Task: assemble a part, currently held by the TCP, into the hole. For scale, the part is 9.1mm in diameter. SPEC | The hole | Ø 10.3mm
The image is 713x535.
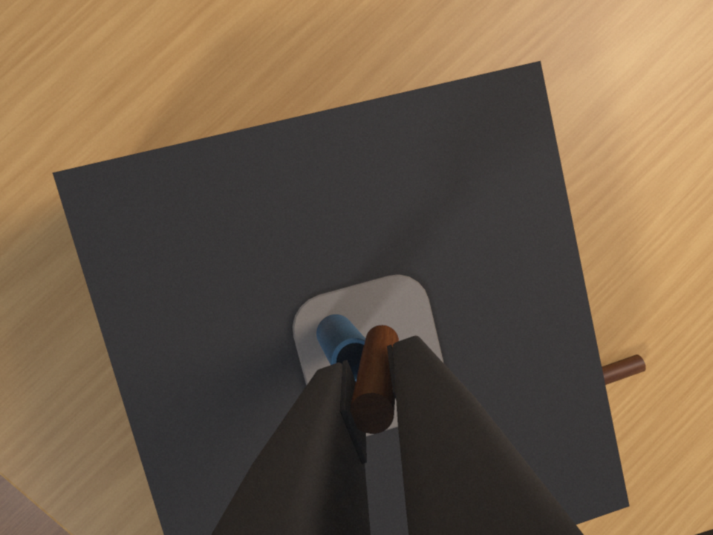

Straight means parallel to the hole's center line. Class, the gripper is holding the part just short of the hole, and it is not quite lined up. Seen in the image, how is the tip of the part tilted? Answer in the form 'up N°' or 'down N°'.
up 8°
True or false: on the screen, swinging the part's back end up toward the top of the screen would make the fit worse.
False
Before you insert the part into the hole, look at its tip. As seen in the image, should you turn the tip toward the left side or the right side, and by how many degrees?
The left side, 15 degrees
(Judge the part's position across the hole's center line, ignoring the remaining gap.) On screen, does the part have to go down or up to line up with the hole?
Down
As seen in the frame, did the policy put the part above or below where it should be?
Above
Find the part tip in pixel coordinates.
(382, 340)
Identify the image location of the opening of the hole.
(354, 361)
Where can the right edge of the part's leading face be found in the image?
(398, 341)
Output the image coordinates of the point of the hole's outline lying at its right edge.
(373, 360)
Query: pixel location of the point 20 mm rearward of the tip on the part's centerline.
(378, 369)
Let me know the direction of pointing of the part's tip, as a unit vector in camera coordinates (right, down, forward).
[0.09, -0.23, 0.97]
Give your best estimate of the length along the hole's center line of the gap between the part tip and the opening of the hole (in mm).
3
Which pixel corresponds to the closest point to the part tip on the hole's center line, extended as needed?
(356, 363)
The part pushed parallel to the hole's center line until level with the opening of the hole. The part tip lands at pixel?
(380, 338)
